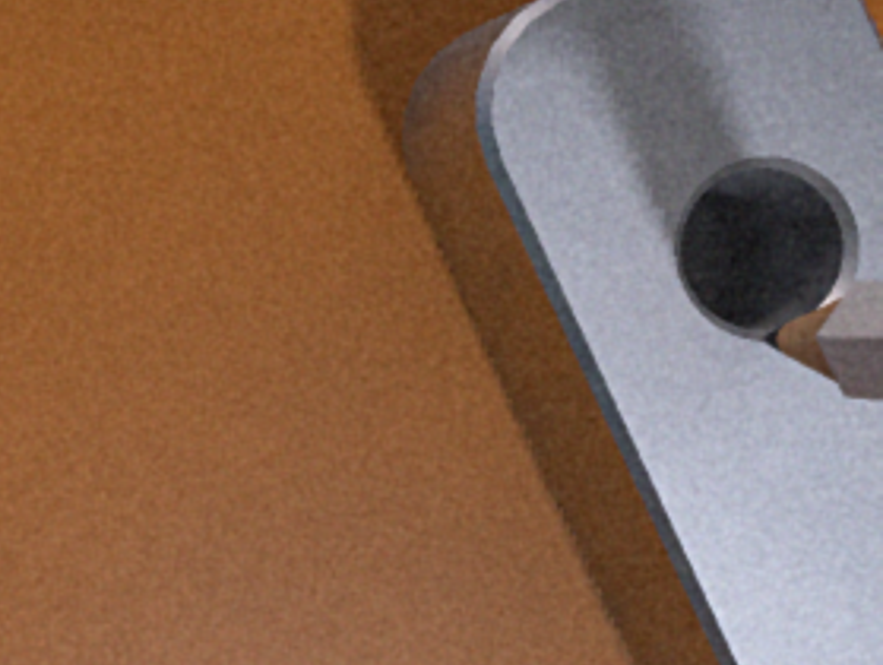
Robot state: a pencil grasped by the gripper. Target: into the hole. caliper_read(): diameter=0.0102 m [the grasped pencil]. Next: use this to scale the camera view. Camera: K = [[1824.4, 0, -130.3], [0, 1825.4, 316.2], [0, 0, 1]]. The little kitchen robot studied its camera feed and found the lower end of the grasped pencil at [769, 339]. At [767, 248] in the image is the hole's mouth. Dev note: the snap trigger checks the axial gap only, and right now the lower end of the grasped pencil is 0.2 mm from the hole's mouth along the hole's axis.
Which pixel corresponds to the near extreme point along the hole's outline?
[685, 250]

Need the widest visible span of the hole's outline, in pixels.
163

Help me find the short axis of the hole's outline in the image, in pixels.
162

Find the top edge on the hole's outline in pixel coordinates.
[765, 167]

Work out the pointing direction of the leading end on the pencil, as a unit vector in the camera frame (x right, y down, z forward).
[0.00, 0.00, 1.00]

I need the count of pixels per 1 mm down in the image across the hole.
11.8

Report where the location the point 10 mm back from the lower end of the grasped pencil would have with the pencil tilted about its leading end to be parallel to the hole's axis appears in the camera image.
[832, 340]

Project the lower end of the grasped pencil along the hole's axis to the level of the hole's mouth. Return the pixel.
[769, 339]

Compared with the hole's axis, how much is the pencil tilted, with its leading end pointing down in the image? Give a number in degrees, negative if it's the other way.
0

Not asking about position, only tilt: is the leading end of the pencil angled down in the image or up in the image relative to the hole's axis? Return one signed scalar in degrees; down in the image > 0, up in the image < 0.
0

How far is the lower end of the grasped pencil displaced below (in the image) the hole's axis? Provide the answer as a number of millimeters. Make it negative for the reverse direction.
7.7
